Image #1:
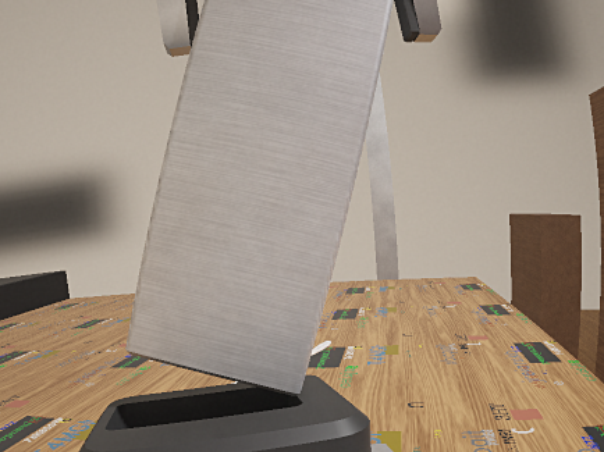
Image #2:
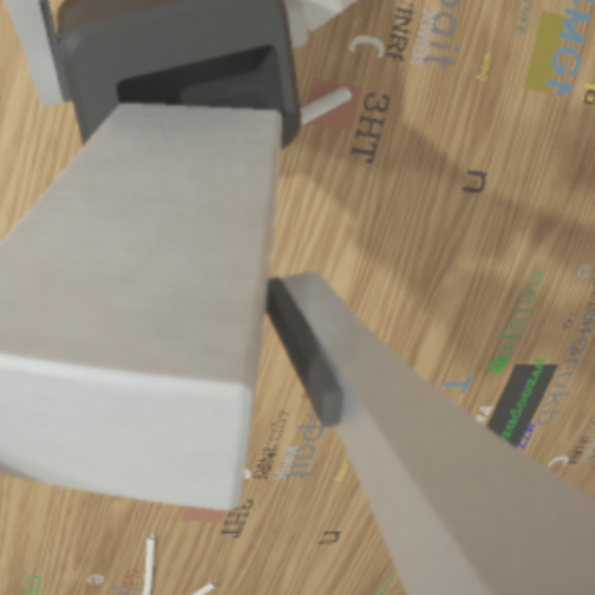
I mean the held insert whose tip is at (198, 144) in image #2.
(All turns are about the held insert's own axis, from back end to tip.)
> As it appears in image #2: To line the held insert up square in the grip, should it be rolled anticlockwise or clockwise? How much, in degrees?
6° anticlockwise

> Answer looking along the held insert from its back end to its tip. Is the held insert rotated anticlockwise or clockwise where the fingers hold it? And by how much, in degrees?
6° clockwise

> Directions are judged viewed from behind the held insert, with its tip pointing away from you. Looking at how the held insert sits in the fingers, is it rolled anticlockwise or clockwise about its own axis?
clockwise

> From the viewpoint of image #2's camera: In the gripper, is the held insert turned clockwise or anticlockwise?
clockwise
